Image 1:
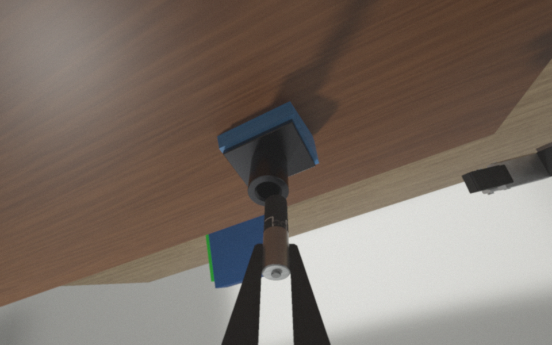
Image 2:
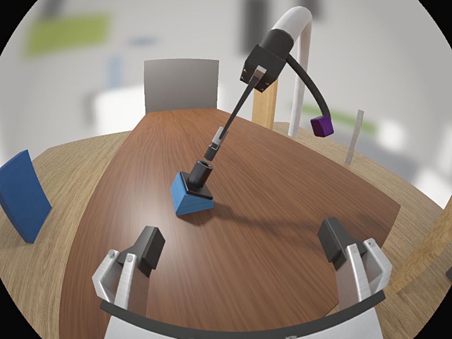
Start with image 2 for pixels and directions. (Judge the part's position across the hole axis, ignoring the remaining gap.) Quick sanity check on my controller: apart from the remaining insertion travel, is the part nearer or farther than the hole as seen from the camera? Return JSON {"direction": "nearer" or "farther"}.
{"direction": "nearer"}

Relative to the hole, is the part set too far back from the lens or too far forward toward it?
Too far forward toward the lens, 5 mm.
